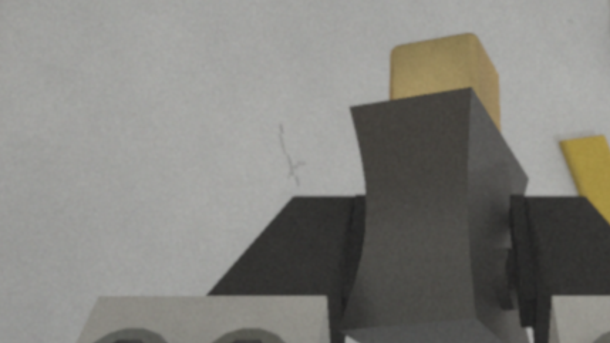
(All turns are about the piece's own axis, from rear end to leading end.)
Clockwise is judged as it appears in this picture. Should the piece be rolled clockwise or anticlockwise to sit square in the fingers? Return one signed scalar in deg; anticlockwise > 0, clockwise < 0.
-18.5
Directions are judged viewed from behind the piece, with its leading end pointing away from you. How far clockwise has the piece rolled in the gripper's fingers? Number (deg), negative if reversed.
-18.5
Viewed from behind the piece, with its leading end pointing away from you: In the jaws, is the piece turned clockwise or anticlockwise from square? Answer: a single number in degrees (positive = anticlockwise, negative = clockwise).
18.5
